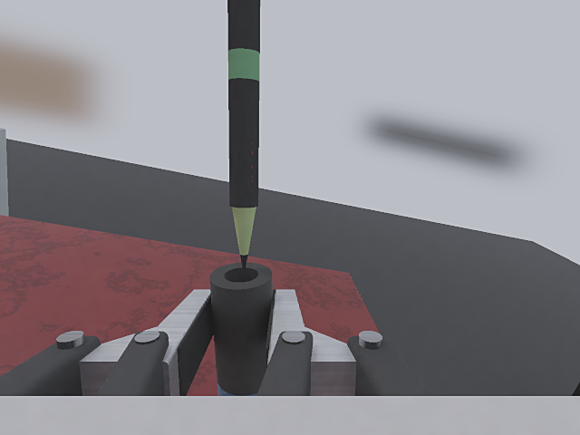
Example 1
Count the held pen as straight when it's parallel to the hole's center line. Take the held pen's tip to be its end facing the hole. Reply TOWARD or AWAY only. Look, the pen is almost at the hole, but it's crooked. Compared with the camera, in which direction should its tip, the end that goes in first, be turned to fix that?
AWAY

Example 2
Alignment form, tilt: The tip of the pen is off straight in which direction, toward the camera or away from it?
The tip is off straight by 3° toward the camera.

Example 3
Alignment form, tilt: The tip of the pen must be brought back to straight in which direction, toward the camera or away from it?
The tip must be brought back 3° away from the camera.

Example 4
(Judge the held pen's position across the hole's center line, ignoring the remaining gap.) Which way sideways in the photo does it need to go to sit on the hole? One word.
left

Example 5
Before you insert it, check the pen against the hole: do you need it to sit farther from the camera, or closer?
Closer

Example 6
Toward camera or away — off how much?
3 mm away from the camera.

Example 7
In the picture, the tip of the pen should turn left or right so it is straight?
right

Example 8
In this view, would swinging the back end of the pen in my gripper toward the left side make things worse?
No

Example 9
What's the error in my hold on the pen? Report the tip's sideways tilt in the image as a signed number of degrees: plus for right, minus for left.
-2°
